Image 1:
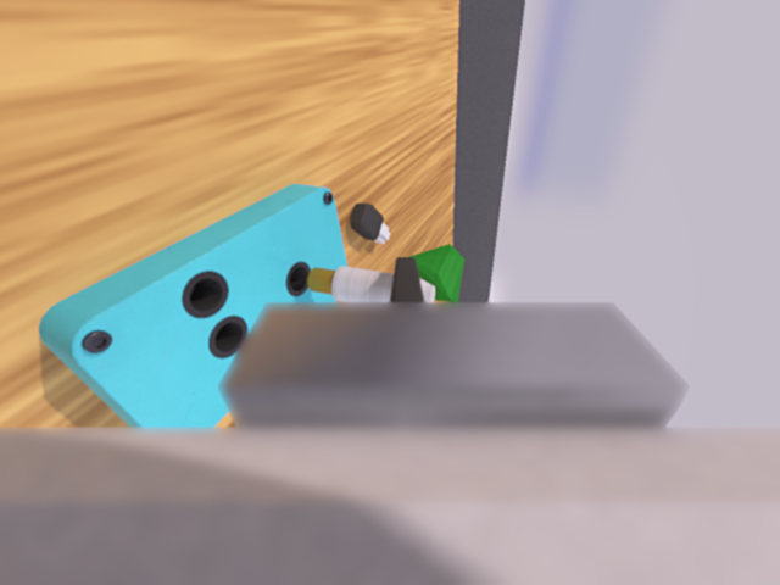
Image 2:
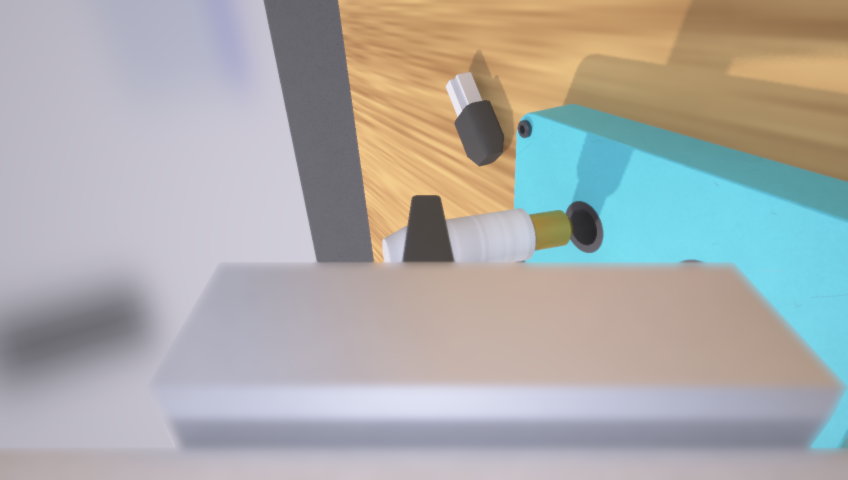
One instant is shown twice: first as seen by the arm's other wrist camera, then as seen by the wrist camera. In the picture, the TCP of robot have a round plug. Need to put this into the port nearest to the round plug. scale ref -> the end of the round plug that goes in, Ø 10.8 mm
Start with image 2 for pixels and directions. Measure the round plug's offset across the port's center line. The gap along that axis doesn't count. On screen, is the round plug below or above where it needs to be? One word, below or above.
above
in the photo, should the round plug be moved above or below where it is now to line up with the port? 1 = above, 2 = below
2
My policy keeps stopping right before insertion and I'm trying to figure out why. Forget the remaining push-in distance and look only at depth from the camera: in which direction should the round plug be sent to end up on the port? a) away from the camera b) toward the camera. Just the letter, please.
b
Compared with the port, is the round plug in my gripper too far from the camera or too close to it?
It's too far from the camera.
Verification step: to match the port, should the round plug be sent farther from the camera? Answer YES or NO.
NO
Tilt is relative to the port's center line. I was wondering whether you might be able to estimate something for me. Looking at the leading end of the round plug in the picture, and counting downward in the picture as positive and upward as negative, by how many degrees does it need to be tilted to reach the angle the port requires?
-8°
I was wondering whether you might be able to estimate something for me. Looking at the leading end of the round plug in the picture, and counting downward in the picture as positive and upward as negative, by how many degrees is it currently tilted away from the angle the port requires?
+8°
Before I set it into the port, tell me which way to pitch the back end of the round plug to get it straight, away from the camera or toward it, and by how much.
Toward the camera by 6°
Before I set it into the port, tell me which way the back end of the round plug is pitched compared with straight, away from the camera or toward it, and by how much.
Away from the camera by 6°
